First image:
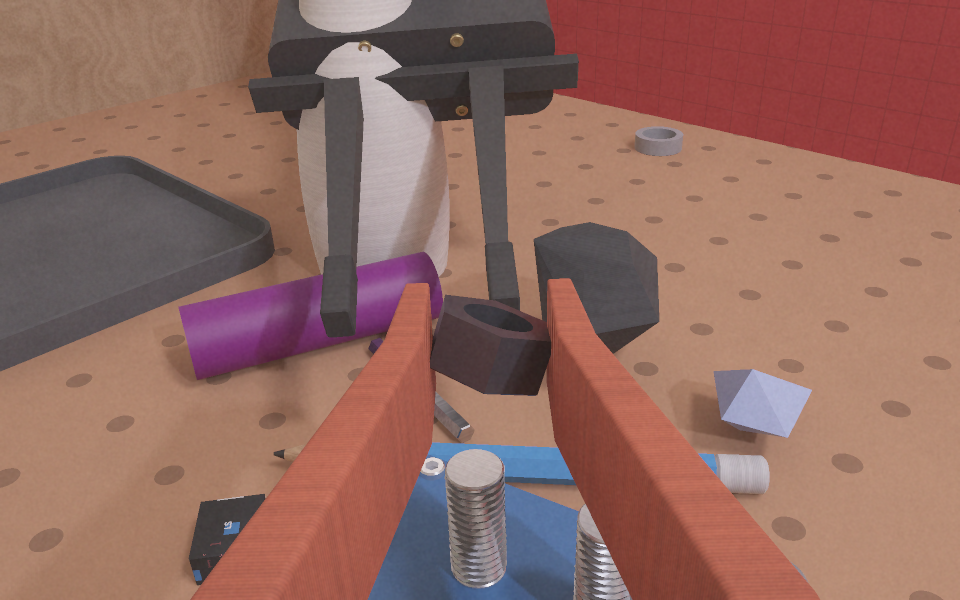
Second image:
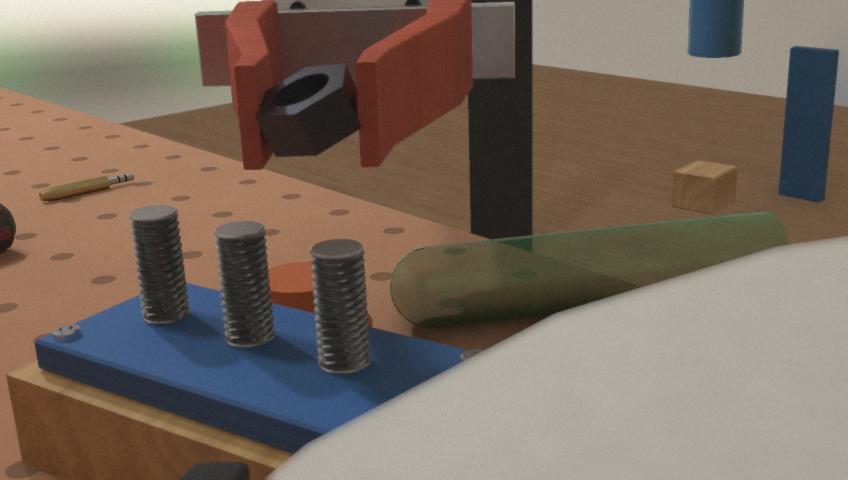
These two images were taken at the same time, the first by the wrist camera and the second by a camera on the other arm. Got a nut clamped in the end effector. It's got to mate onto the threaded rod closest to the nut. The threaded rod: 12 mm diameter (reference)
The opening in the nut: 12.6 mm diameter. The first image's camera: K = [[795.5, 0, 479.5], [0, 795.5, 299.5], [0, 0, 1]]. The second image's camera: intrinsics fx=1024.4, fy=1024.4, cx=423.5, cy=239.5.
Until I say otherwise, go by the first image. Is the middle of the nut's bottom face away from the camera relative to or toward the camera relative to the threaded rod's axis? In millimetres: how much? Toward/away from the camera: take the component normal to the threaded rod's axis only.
toward, 3.1 mm

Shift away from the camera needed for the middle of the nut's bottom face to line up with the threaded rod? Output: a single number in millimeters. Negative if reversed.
3.1

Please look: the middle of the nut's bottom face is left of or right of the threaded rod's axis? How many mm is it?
right, 2.1 mm

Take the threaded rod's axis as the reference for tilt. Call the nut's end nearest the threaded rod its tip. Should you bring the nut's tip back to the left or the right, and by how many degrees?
The right, 18°

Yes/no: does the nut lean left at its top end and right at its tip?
no

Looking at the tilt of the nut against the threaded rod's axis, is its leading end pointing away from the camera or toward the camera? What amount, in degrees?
toward, 15 degrees

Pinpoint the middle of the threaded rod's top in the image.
(474, 467)

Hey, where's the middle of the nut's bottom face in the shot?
(481, 371)

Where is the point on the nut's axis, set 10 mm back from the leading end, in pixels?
(498, 318)

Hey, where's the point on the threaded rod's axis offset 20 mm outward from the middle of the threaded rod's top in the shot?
(470, 383)

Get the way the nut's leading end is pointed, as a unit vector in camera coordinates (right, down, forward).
[-0.28, 0.93, 0.24]

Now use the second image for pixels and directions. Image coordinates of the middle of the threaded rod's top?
(336, 247)

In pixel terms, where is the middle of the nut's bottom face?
(320, 131)

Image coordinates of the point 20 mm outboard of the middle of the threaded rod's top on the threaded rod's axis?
(331, 157)

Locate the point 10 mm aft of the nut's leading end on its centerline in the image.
(301, 90)

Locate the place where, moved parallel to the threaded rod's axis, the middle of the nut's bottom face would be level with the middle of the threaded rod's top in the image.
(328, 242)

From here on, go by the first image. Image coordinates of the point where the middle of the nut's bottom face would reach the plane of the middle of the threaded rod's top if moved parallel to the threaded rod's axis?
(485, 478)

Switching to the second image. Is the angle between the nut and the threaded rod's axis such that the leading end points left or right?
right

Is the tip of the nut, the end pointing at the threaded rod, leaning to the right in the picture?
Yes

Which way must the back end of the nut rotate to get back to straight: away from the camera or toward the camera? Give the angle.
Away from the camera, 12°

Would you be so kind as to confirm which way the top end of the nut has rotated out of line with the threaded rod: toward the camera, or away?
Toward
